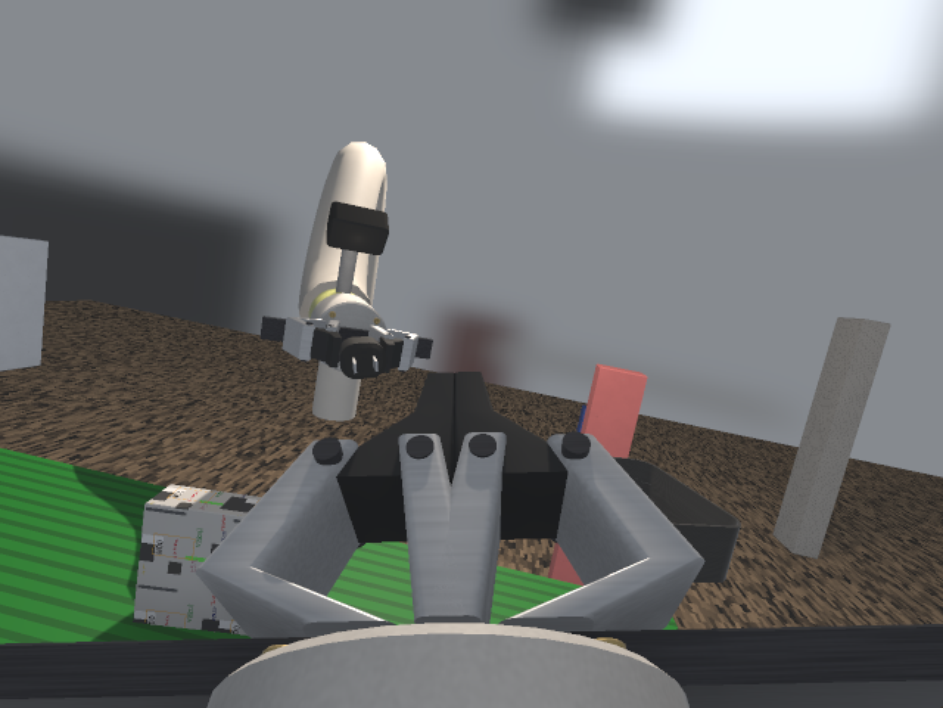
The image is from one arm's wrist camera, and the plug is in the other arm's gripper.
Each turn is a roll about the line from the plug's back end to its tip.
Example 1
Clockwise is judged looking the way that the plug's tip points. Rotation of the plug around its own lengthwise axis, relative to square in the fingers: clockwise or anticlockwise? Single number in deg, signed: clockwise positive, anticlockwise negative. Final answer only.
12.2

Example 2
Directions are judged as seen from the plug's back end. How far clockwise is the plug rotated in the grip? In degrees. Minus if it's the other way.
12.2
